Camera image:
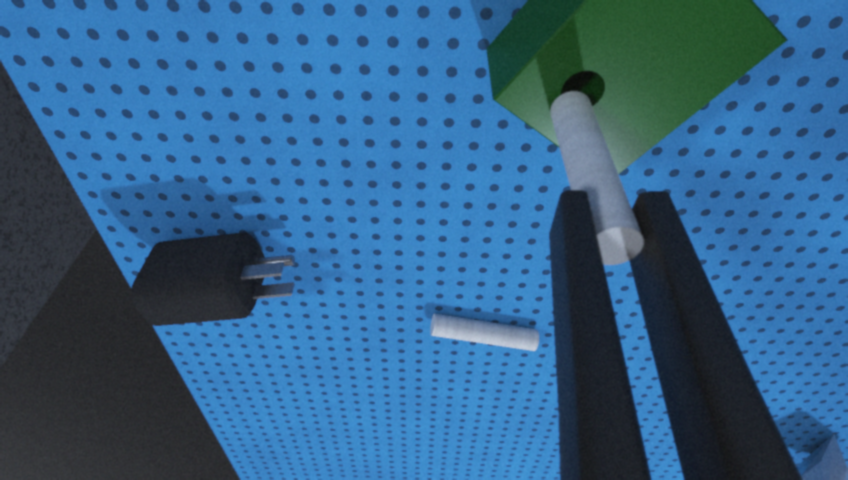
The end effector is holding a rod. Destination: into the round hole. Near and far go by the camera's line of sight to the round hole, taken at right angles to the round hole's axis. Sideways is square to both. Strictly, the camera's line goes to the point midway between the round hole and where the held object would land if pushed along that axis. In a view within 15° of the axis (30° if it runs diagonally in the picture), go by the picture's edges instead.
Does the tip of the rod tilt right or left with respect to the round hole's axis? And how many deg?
0 deg

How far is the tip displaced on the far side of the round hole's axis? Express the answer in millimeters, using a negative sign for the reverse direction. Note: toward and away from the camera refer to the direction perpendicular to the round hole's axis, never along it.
+3.3

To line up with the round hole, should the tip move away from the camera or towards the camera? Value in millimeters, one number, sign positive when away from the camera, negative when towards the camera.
-3.3
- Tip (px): [570, 109]
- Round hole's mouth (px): [582, 90]
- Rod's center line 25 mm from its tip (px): [587, 161]
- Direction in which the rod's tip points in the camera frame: [0.03, -0.70, 0.72]
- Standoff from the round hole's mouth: 1.3 mm
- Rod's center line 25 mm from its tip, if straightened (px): [587, 161]
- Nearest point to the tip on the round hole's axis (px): [583, 93]
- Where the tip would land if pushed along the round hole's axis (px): [569, 106]
